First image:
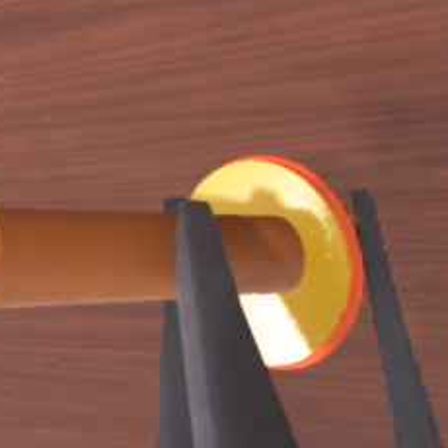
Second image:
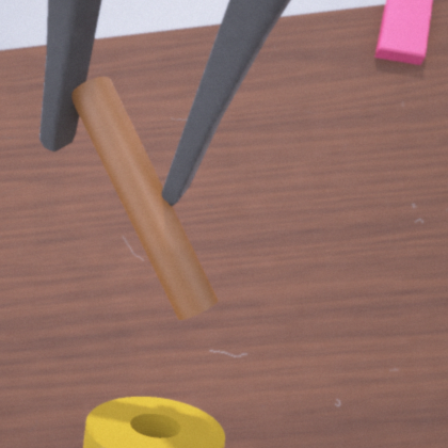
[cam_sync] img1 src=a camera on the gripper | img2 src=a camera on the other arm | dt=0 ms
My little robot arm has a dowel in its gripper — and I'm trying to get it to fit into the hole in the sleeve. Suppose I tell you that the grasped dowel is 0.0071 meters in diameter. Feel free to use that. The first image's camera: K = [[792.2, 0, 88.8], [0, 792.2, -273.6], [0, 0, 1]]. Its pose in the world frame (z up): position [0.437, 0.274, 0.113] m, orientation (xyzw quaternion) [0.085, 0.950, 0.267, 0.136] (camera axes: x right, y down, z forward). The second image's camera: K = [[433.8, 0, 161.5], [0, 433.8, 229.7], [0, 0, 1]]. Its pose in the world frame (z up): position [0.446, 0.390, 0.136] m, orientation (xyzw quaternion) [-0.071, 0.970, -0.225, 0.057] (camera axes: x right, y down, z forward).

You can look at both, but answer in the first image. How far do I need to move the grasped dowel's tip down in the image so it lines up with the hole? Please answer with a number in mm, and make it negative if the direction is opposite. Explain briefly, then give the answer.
Tip at (278,253), hole at (259,256)
Gap along the axis ≈ 19.1 mm
Pushed straight in, it lands at (295,251)
Its miss has a component of 5.6 px up in the image
Scale that way ≈ 9.27 px/mm
Offset = 5.6 / 9.27 = 0.6 mm
Answer: 0.6

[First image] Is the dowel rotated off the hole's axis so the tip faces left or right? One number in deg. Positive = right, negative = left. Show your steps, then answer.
Tip at (278,253)
30 mm back along its center line: (66,255)
If it were straight, that would be at (235,258)
The difference has a component of 182.9 px left
At about 11.4 px/mm, that's 182.9 / 11.4 = 16.0 mm
Its back end leans asin(16.0 / 30) = 32° that way, so its tip points right
Answer: 32
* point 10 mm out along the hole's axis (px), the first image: (248,258)
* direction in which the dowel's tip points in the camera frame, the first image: [0.77, 0.35, 0.54]
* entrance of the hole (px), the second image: (155,425)
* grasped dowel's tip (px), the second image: (198,309)
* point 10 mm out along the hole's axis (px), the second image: (162,363)
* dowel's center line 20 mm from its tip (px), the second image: (143,197)
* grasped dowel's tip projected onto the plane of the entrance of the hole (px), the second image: (184,427)

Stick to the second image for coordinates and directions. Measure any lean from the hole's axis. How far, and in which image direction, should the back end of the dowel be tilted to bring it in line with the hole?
32° to the right

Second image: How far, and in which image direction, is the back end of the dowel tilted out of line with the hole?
32° to the left
